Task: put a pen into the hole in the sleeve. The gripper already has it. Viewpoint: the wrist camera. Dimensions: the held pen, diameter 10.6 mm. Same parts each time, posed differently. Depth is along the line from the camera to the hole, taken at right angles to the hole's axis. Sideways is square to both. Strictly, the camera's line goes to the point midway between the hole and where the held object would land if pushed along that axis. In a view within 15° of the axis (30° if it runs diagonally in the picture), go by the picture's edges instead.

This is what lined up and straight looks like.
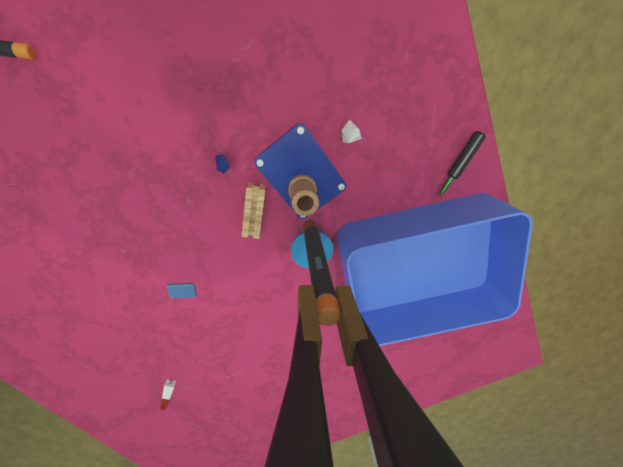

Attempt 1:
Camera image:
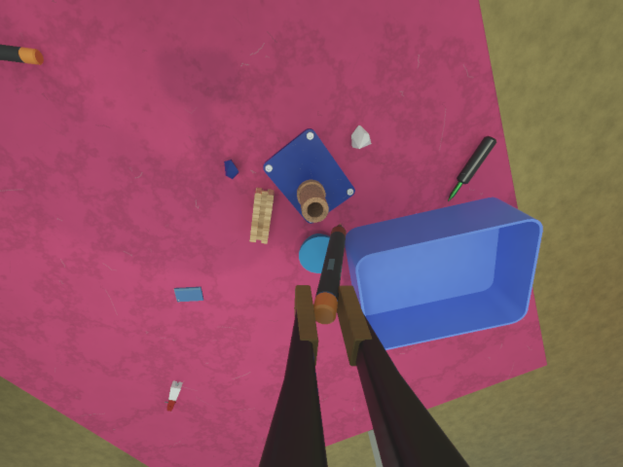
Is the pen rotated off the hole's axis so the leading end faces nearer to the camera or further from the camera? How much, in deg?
9° further

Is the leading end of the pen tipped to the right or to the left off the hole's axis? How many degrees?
12° right

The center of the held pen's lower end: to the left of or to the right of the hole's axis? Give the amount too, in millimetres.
15.4 mm right

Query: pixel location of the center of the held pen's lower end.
(340, 224)

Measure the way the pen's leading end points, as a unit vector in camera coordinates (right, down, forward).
[0.17, -0.39, 0.91]

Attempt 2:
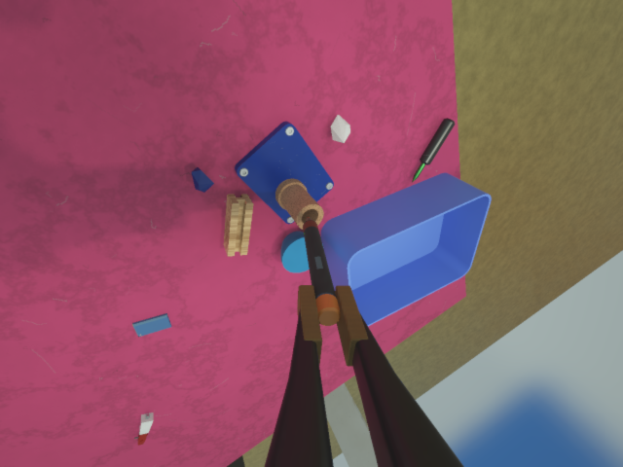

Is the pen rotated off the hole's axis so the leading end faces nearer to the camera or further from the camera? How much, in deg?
19° further

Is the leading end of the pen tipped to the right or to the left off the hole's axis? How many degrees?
11° right

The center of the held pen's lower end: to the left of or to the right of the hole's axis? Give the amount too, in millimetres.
1.1 mm left

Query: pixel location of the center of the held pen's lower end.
(308, 217)

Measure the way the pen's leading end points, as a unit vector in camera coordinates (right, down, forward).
[-0.07, -0.44, 0.89]

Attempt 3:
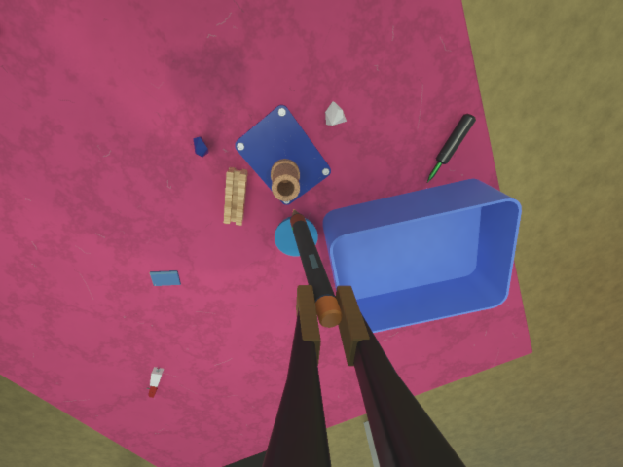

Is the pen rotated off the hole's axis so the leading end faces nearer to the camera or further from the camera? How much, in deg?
3° nearer

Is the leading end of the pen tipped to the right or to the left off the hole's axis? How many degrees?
6° left

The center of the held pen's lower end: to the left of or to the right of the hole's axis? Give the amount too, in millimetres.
5.2 mm right

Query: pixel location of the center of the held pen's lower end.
(293, 209)

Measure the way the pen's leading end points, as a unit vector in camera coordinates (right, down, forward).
[-0.18, -0.50, 0.84]

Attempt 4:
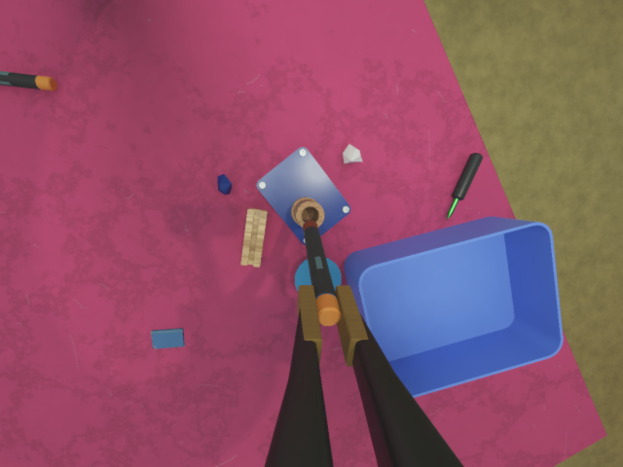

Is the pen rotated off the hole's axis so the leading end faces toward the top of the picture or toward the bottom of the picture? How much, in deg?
18° up

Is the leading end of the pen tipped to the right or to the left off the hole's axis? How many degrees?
1° right

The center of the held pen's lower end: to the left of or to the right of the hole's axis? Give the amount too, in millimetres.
3.0 mm left

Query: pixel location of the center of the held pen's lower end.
(308, 217)

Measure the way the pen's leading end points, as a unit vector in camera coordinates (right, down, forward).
[-0.07, -0.44, 0.89]

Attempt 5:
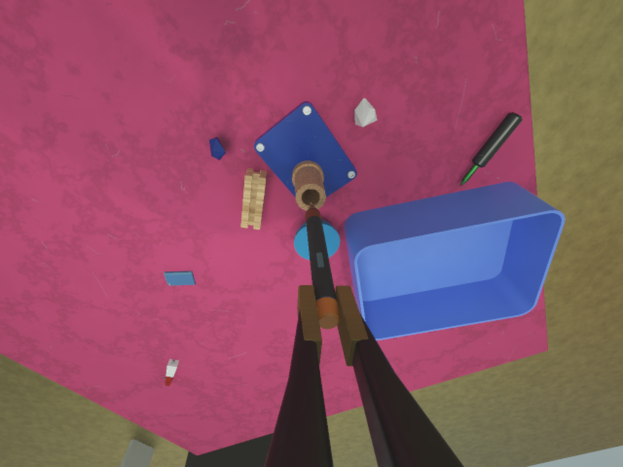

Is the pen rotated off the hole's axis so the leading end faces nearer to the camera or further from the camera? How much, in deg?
0°

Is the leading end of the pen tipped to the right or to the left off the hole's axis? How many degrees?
0°

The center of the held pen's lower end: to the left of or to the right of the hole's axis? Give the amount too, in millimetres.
0.3 mm left

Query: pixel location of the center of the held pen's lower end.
(311, 203)

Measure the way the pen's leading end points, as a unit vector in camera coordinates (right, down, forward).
[-0.05, -0.56, 0.83]

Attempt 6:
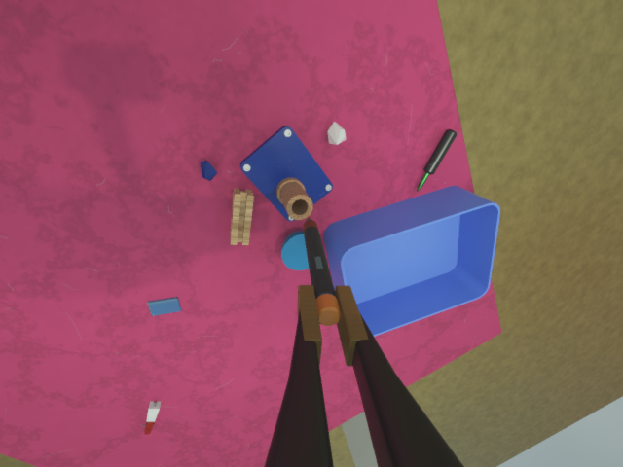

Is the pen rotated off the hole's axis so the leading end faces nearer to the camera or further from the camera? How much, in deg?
6° further

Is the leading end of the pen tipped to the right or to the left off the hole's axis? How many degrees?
8° right

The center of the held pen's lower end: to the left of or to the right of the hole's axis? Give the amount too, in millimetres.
1.6 mm right

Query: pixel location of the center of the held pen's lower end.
(308, 217)

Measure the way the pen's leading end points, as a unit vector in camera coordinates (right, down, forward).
[-0.07, -0.44, 0.89]

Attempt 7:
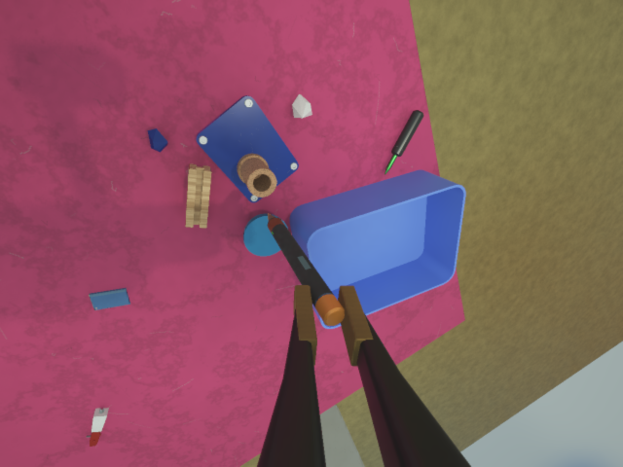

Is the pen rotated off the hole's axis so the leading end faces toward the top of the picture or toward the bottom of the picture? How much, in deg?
2° up

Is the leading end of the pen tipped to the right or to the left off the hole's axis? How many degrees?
2° left

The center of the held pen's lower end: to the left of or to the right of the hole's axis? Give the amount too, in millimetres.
1.7 mm left

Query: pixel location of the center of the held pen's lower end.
(268, 213)

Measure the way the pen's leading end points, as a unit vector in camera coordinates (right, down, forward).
[-0.37, -0.47, 0.81]
